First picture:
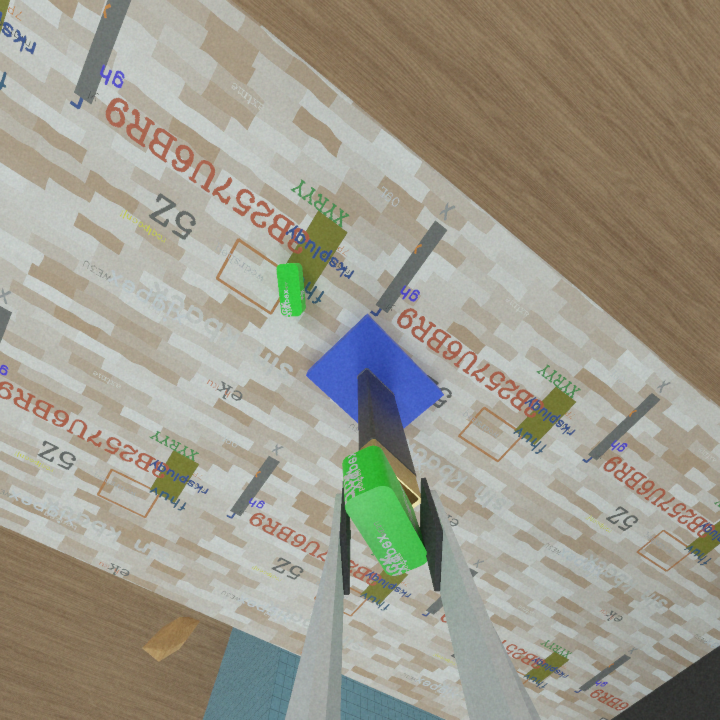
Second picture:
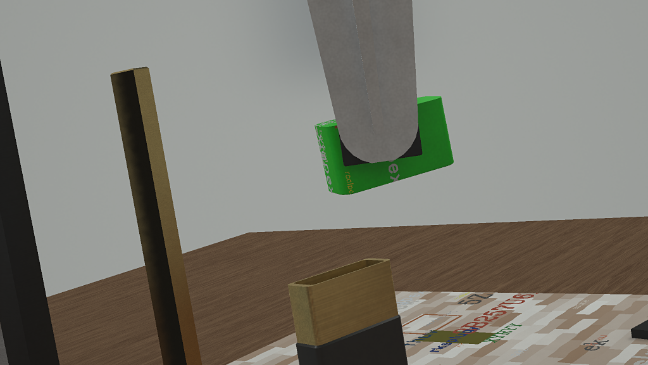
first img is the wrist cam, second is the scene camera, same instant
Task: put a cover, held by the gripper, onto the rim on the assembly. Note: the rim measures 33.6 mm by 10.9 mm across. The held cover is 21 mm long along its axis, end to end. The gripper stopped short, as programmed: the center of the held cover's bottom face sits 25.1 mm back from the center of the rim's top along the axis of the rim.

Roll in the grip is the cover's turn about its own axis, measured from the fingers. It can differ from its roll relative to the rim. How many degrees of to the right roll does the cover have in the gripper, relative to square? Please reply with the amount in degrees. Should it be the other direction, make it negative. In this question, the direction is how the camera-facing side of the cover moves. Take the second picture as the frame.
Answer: 23
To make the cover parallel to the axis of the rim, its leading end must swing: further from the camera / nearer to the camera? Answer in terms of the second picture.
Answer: Nearer
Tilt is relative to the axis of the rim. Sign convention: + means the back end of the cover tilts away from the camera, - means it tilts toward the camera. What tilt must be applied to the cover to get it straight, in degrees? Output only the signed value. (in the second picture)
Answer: +5
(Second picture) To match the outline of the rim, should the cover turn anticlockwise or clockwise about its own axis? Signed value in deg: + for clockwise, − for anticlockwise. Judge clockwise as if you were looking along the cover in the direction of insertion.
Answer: -19
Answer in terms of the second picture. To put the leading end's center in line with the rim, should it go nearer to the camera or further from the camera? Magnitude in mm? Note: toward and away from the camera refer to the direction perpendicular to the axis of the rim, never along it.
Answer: 7.0 mm nearer
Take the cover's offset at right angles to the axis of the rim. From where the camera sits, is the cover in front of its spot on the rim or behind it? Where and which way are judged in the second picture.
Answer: behind
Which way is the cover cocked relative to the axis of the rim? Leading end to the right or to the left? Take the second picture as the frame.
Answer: Right
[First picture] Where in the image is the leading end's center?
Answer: (379, 488)
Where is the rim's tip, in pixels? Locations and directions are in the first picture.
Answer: (391, 486)
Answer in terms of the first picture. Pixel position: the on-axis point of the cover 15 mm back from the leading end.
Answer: (386, 519)
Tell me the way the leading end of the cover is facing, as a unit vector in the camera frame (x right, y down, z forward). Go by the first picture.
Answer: [-0.10, -0.35, 0.93]
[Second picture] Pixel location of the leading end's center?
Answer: (391, 177)
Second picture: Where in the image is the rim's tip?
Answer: (339, 271)
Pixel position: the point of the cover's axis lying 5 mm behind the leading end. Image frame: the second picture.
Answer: (388, 161)
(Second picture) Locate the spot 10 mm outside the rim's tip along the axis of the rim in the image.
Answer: (334, 239)
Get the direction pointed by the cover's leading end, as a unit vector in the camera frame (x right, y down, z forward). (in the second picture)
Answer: [0.21, 0.96, 0.18]
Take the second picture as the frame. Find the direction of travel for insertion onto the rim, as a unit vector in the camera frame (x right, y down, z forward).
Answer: [0.16, 0.98, 0.10]
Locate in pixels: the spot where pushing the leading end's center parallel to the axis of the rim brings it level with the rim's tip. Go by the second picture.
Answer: (404, 257)
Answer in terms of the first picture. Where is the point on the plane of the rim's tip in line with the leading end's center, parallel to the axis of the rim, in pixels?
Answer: (375, 450)
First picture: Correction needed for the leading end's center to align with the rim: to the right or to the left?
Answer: Right
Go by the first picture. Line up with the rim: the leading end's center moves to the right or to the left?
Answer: Right
